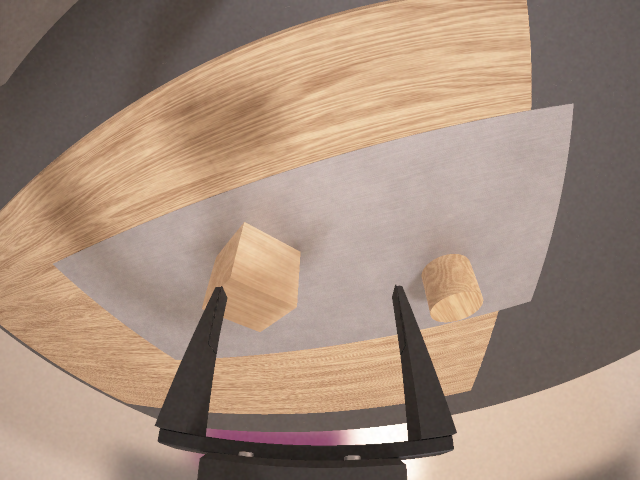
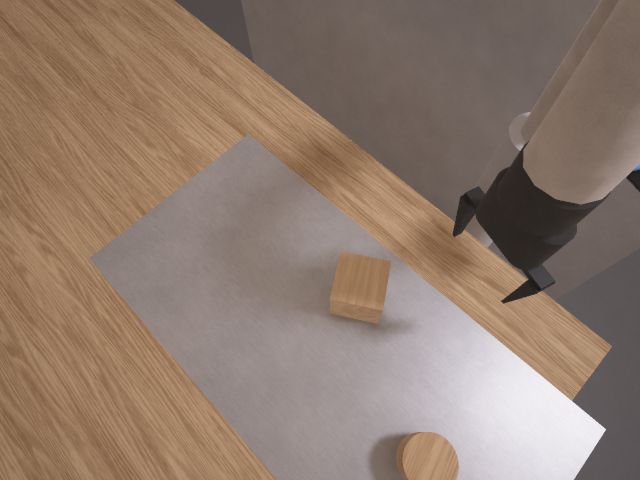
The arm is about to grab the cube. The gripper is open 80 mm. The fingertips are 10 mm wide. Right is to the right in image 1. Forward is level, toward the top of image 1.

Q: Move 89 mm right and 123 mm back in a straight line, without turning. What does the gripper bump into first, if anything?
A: Nothing
